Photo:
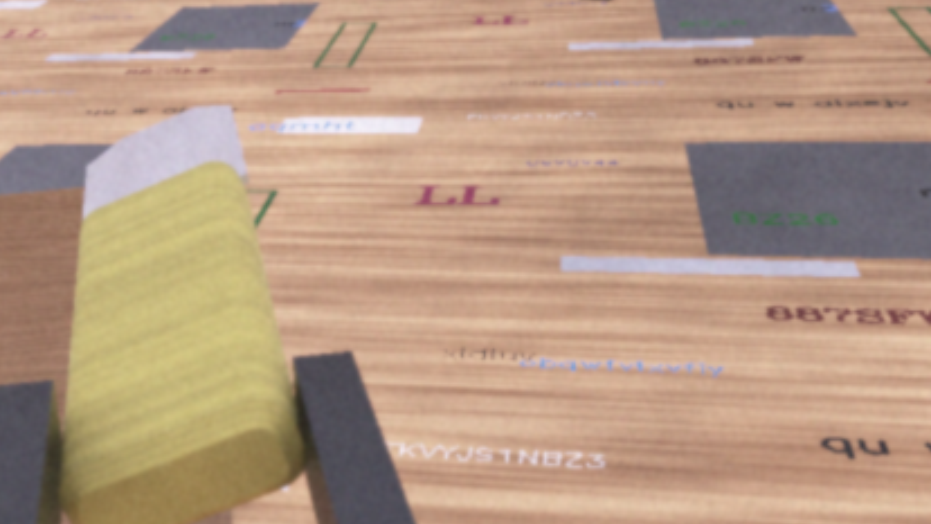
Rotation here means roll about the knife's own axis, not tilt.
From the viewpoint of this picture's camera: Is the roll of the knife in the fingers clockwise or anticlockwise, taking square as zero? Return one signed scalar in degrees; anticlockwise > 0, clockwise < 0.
+18.5
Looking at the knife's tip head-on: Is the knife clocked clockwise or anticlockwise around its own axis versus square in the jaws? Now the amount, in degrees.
clockwise, 18.5 degrees
